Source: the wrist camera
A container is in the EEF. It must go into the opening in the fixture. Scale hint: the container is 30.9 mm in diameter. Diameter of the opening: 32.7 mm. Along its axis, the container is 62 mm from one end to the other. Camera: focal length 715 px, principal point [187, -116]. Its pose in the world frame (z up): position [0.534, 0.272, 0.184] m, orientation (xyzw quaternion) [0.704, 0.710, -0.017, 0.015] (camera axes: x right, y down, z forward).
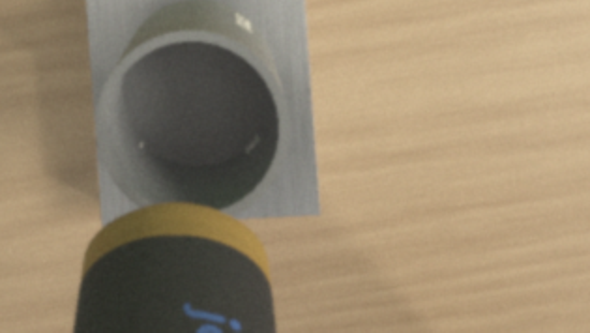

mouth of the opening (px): [192, 127]
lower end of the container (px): [176, 258]
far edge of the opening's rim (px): [182, 213]
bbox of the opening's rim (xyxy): [106, 41, 279, 213]
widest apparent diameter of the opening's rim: 174 px
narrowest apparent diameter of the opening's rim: 170 px
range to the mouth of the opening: 14.2 cm
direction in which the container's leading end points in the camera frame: [0.00, -0.43, 0.90]
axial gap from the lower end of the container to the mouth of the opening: 14.1 mm
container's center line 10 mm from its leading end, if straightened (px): [172, 292]
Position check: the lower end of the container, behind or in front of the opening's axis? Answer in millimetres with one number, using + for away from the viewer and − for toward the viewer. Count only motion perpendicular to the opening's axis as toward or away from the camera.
17.5
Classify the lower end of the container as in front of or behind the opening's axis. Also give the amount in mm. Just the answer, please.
behind, 17.5 mm
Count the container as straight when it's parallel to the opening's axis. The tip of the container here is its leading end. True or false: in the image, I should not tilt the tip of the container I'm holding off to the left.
True
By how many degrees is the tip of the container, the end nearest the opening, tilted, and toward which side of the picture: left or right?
5° to the left
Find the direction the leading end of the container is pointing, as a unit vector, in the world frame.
[-0.43, -0.04, -0.90]
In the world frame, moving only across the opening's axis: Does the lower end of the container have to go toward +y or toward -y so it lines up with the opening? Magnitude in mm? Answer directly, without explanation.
+y, 2.1 mm
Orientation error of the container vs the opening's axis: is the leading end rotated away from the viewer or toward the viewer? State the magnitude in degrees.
toward, 25 degrees
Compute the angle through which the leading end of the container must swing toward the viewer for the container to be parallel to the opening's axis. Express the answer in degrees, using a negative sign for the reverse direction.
-25
